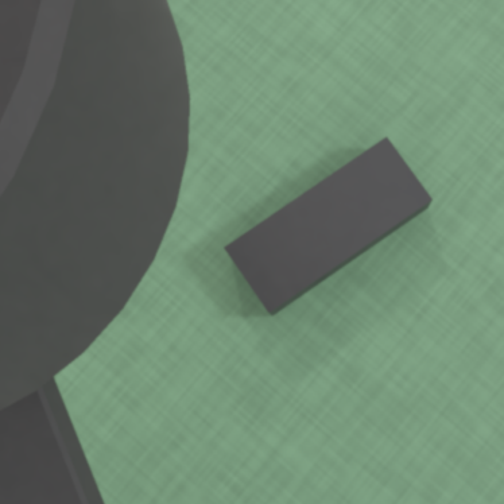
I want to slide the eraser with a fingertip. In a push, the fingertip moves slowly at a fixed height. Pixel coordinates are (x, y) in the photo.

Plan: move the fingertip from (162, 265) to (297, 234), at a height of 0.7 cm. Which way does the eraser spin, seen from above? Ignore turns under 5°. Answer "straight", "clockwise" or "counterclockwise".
straight
